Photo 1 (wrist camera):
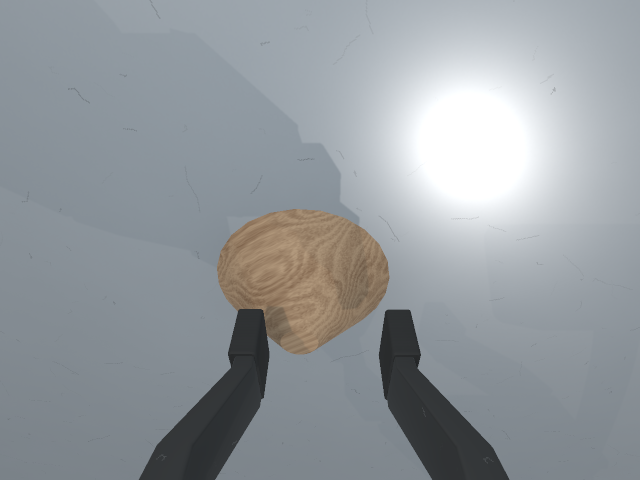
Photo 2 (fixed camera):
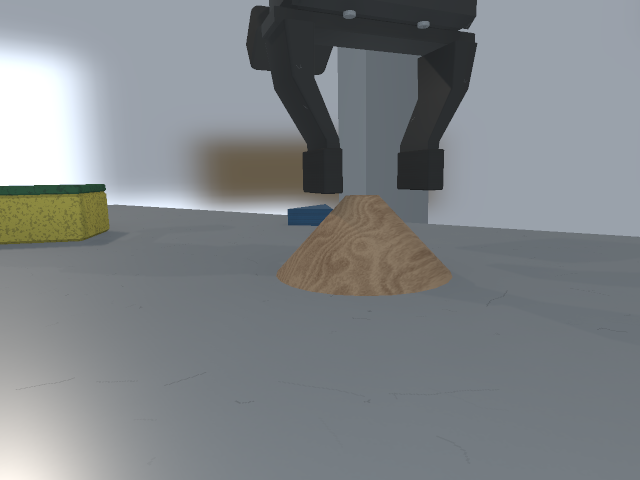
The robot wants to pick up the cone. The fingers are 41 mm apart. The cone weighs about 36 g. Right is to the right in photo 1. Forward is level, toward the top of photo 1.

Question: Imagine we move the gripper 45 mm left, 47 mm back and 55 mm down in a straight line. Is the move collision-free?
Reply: No
